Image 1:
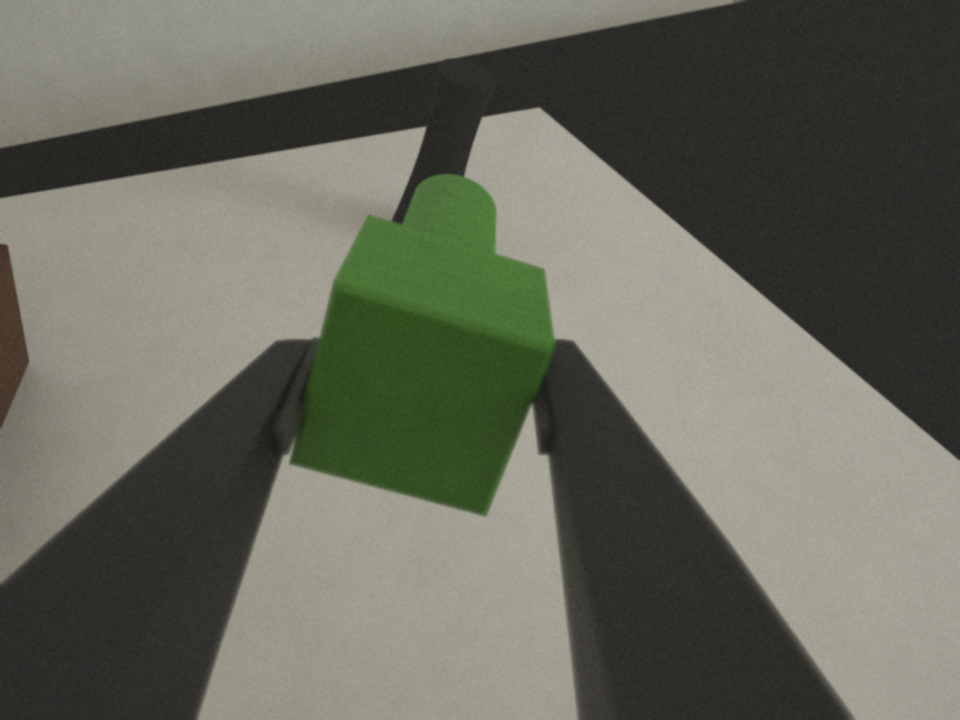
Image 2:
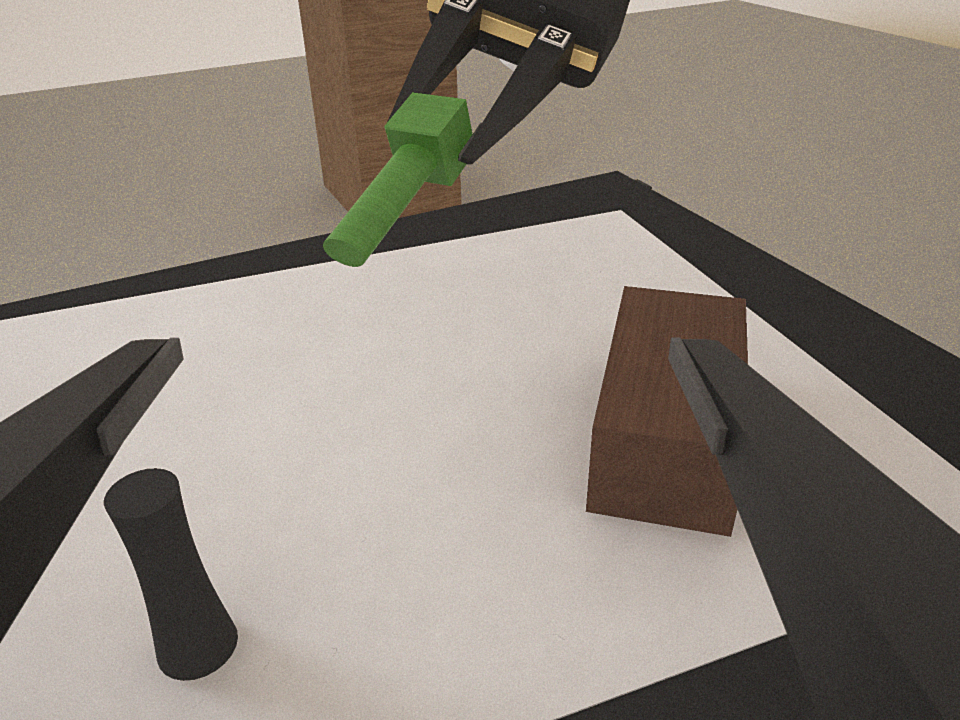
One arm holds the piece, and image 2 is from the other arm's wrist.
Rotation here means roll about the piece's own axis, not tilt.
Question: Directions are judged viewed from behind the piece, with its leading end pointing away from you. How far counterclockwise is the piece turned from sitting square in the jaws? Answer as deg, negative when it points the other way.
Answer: -17
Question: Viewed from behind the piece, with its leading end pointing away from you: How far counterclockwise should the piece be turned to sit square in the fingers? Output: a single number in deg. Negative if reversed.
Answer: +17
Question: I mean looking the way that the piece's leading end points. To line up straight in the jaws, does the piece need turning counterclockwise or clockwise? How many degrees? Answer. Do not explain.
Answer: Counterclockwise, 17 degrees
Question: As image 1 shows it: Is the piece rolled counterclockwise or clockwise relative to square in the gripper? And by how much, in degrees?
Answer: Clockwise, 17 degrees
